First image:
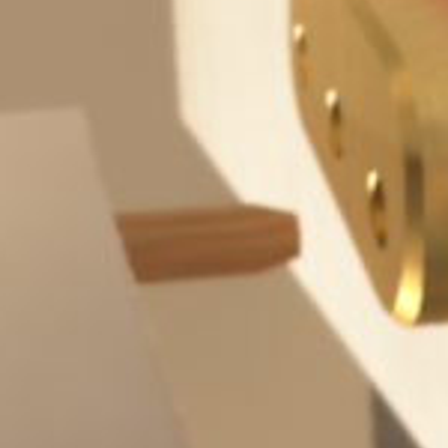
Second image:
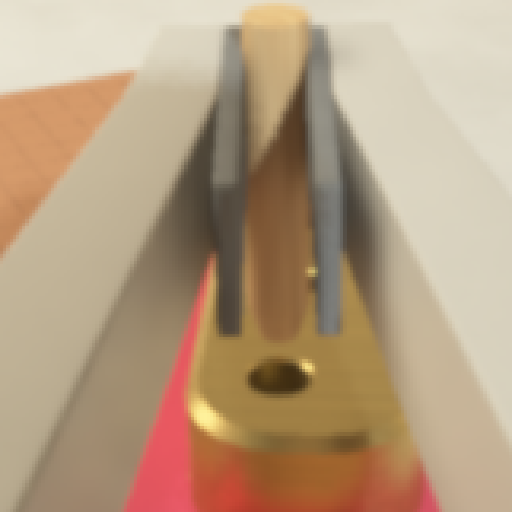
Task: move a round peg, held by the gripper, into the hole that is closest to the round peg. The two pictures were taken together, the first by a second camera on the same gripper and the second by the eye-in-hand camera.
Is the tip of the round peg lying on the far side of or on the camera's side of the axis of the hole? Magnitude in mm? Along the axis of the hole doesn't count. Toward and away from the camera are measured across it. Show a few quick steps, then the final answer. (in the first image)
The first image: tip at (297, 235), hole at (377, 212)
The second image: tip at (279, 332), hole at (279, 376)
Let g be the gap along the axis, d the offset away from the first image's camera, and s the offset downward in the first image
s ≈ 1.4 mm
In the first image it looks 7.0 mm out along the axis: 0.98 g + 0.19 d = 7.0
In the second image it looks 0.1 mm across the axis (right is positive): -0.4 d - 0.92 s = 0.1
Solving: g = 7.8 mm, d = -3.5 mm
Answer: Camera's side, 3.5 mm
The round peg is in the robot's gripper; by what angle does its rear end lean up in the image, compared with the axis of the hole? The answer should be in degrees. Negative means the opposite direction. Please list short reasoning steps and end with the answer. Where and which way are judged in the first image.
Tip at (297, 235)
10 mm back along its center line: (185, 244)
If it were straight, that would be at (185, 244)
The difference has a component of 0.1 px down in the image
At about 11.28 px/mm, that's 0.1 / 11.28 = 0.0 mm
Its rear end leans asin(0.0 / 10) = 0° that way
Answer: 0
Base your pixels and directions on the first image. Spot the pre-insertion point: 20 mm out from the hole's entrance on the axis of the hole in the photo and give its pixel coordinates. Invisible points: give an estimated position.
(157, 230)
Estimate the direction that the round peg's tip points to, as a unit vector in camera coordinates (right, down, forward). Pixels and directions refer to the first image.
[1.00, -0.08, -0.02]
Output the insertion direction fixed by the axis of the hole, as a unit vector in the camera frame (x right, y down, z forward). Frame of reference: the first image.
[1.00, -0.08, -0.02]
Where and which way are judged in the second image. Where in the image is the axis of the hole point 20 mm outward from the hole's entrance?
(277, 211)
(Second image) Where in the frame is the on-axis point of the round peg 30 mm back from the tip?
(275, 62)
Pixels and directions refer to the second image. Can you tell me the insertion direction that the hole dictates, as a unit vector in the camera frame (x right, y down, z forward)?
[0.01, 0.92, 0.39]
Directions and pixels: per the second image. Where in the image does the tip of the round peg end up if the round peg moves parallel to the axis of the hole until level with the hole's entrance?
(280, 396)
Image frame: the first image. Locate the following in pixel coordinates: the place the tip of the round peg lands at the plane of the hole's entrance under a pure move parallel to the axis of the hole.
(386, 228)
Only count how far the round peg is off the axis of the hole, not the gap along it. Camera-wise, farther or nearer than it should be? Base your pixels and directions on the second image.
Nearer
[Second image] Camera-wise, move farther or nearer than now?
Farther
